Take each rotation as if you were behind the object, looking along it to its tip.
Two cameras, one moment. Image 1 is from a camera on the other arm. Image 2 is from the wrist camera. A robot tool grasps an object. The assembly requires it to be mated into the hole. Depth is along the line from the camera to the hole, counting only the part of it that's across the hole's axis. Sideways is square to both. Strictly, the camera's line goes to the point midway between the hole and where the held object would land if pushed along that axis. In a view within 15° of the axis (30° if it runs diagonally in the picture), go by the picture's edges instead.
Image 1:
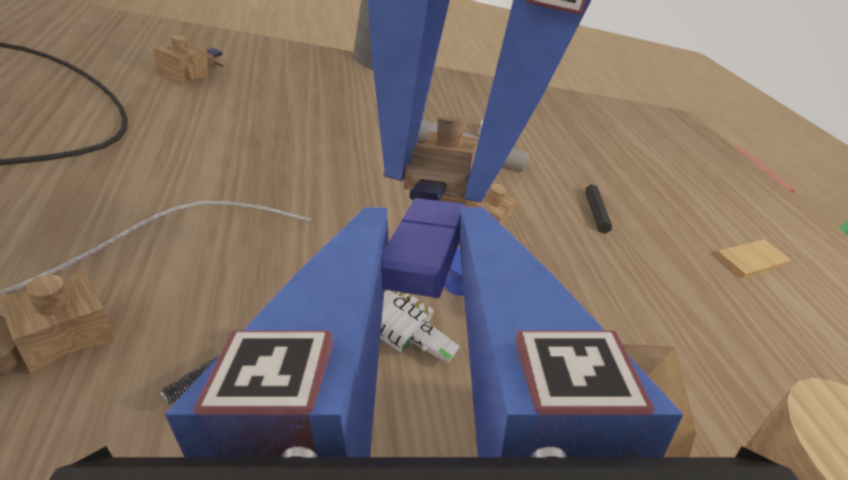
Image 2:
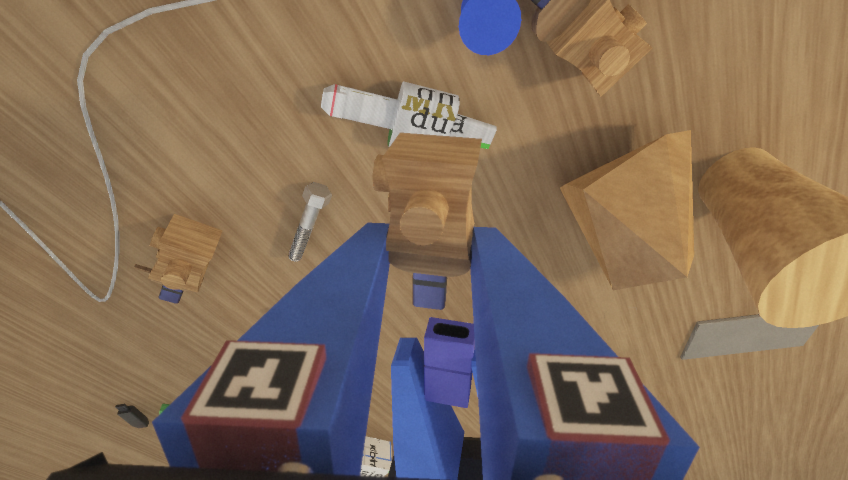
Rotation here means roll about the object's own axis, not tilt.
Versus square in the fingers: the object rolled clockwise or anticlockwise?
clockwise
